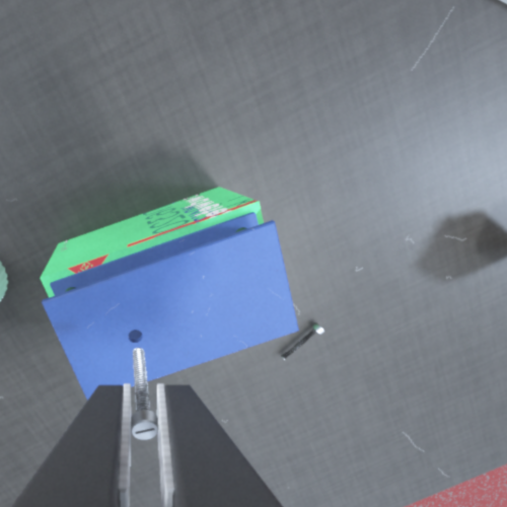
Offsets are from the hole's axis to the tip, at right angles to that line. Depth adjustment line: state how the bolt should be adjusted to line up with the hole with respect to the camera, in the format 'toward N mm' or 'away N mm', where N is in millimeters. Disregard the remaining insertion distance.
away 3.2 mm
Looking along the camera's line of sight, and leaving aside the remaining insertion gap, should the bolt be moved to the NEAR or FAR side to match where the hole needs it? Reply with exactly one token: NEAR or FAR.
FAR
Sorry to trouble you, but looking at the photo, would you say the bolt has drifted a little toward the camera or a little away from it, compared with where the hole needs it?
toward
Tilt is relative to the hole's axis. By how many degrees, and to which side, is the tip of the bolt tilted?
2° to the right
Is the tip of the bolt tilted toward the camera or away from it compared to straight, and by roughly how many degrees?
Toward the camera, 10°
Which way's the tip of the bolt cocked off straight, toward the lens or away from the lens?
Toward
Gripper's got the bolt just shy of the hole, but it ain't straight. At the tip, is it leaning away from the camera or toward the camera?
Toward
